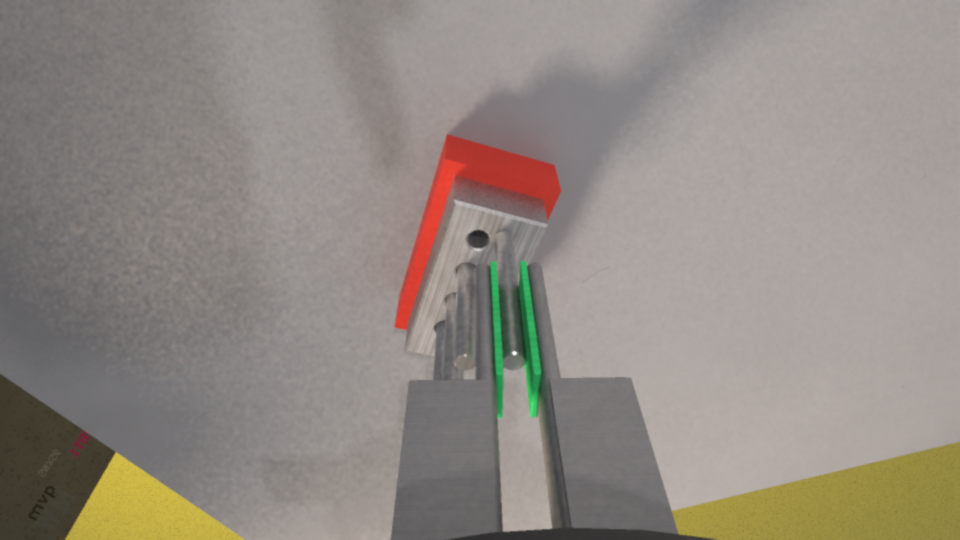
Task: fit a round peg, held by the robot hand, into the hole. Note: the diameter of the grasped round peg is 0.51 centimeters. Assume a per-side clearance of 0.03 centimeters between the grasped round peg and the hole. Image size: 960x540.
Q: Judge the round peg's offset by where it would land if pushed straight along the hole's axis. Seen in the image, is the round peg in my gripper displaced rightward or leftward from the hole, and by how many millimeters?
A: Rightward, 6 mm
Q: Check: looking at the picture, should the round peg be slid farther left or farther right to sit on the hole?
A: Farther left
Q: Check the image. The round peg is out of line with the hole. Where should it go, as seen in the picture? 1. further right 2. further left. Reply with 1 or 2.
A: 2
